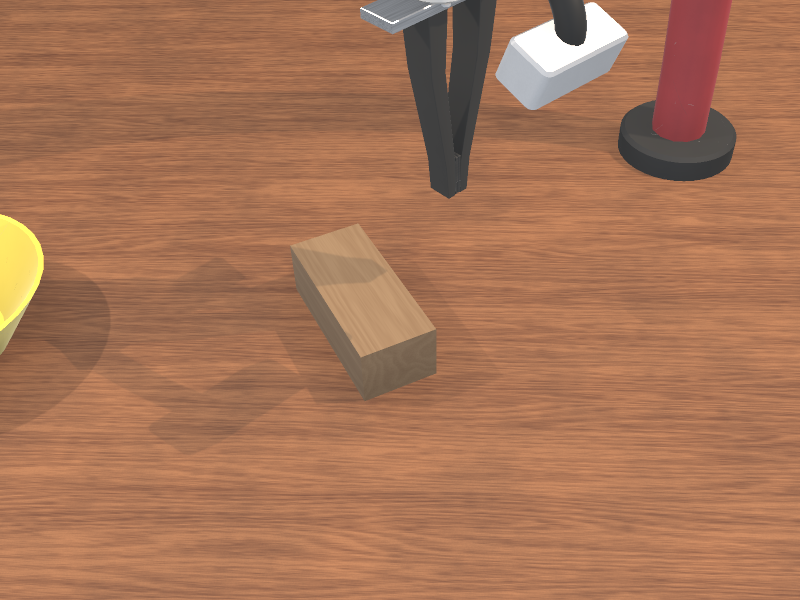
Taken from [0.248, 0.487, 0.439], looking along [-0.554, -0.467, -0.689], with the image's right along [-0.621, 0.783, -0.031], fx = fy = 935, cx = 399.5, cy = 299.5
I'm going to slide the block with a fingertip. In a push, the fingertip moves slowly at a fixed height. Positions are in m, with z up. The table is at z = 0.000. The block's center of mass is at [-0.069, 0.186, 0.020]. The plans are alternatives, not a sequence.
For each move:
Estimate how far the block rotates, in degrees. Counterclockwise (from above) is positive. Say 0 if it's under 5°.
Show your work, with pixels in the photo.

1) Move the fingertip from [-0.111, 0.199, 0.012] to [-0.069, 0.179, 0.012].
Center of mass: [361, 307]
Path: [415, 289] to [353, 311]
Looking along the push, its line passes 0.007 m right of the center of mass.
Pushing on the right turns it counterclockwise.
Answer: 21

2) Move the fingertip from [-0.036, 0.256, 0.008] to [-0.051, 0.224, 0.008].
Center of mass: [361, 307]
Path: [415, 401] to [389, 362]
The line of the push goes through the center of mass.
That leaves almost no lever to turn it.
Answer: 0

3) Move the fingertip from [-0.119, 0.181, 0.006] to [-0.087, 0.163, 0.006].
Center of mass: [361, 307]
Path: [403, 278] to [353, 293]
Looking along the push, its line passes 0.029 m right of the center of mass.
Pushing on the right turns it counterclockwise.
Answer: 26
